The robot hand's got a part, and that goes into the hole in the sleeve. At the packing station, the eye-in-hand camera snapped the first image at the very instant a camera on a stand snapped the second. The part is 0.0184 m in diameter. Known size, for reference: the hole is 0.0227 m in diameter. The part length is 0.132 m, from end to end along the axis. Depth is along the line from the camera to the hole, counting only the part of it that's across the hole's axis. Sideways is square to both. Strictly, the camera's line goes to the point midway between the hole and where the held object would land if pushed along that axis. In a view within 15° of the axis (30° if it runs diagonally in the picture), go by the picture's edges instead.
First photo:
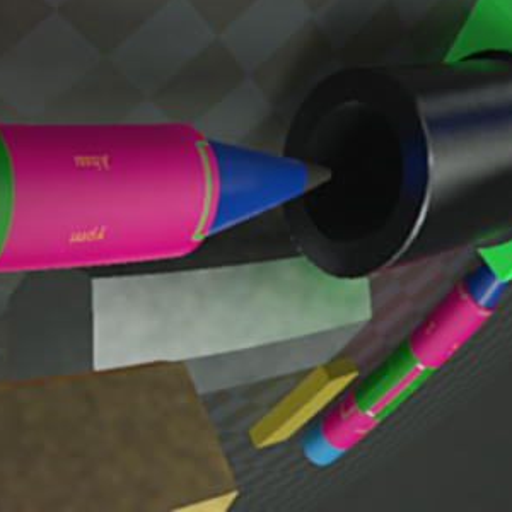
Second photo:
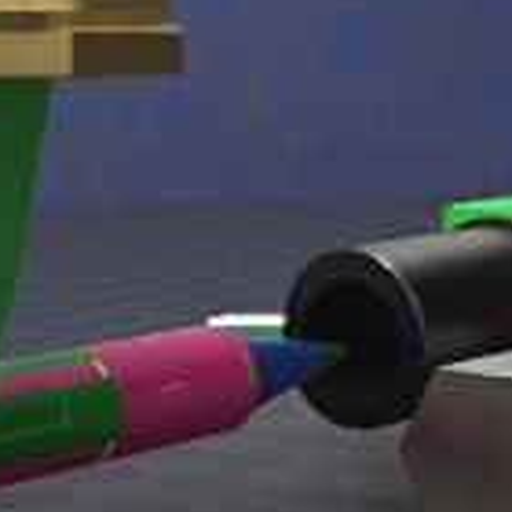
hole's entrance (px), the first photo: (349, 173)
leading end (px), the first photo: (327, 173)
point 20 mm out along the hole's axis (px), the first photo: (268, 184)
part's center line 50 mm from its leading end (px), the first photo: (76, 195)
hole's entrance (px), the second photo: (351, 340)
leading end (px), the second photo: (342, 351)
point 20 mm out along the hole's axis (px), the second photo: (280, 354)
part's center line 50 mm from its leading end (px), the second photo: (148, 393)
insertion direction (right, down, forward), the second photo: [0.61, -0.13, 0.78]
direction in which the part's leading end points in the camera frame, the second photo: [0.62, -0.13, 0.78]
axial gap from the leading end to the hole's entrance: 3.9 mm
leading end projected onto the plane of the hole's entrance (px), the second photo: (355, 348)
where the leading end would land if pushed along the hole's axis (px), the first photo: (341, 171)
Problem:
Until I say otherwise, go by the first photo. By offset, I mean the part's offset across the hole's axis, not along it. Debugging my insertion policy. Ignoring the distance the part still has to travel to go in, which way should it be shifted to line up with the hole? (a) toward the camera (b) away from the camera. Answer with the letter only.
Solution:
a
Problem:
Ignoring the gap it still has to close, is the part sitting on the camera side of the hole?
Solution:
No
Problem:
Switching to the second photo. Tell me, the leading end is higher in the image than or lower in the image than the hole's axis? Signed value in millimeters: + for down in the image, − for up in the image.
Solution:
1.7
